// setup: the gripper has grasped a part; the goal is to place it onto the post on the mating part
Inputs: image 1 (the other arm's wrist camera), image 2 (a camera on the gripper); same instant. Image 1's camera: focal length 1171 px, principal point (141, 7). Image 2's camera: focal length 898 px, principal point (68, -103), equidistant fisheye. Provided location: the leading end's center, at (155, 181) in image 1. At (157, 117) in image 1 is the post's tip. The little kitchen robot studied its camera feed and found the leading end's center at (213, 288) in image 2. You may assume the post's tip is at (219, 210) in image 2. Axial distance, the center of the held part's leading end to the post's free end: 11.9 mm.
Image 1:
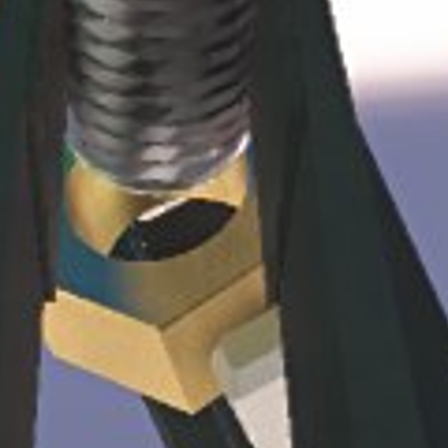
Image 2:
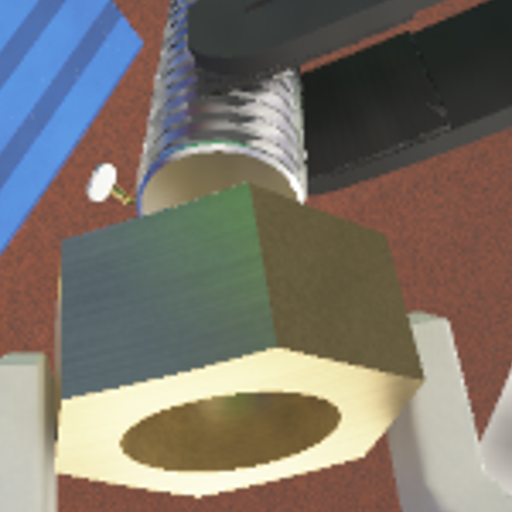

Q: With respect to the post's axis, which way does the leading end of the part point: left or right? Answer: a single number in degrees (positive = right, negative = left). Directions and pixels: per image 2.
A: -10
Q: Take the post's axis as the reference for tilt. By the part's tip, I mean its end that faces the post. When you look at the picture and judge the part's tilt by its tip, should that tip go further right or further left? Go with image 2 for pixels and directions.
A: The tip should go further right.
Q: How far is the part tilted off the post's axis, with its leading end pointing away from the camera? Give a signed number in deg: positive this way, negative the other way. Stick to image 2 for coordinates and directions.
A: -10
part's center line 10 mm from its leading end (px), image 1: (174, 234)
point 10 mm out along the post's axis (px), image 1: (156, 171)
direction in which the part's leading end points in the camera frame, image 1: [-0.22, -0.71, -0.67]
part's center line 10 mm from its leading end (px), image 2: (223, 372)
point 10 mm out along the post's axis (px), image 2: (214, 275)
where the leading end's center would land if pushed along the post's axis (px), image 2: (219, 210)
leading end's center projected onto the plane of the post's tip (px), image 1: (156, 117)
